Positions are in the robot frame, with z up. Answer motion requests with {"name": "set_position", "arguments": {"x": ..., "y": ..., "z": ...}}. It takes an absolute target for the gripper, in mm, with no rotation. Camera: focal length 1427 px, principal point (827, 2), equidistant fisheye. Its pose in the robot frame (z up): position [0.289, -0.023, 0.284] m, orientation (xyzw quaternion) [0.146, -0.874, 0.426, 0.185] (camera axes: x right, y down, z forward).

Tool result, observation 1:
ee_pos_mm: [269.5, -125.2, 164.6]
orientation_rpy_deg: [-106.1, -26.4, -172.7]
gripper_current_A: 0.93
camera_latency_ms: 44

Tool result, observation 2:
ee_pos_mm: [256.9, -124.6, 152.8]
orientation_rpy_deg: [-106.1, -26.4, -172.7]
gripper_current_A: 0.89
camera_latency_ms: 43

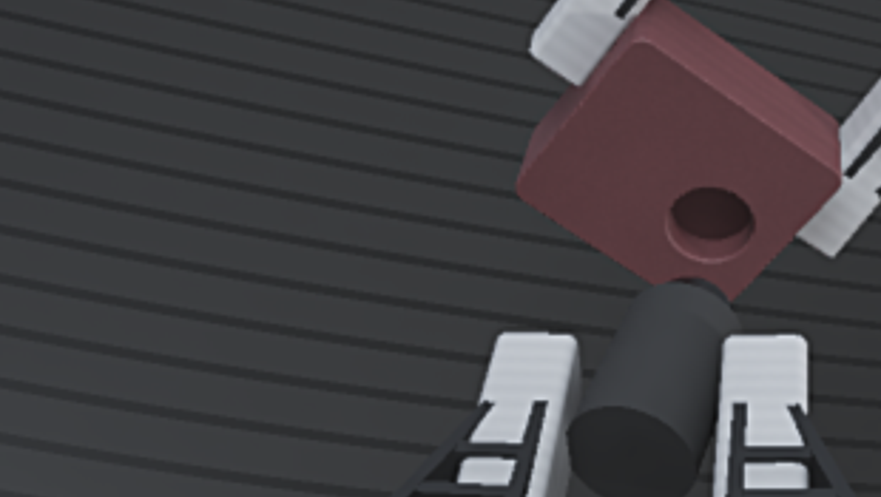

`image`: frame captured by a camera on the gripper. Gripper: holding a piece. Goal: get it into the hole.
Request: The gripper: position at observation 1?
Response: [269.5, -125.2, 164.6]

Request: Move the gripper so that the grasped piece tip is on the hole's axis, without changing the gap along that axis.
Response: {"name": "set_position", "arguments": {"x": 253.4, "y": -122.7, "z": 145.6}}
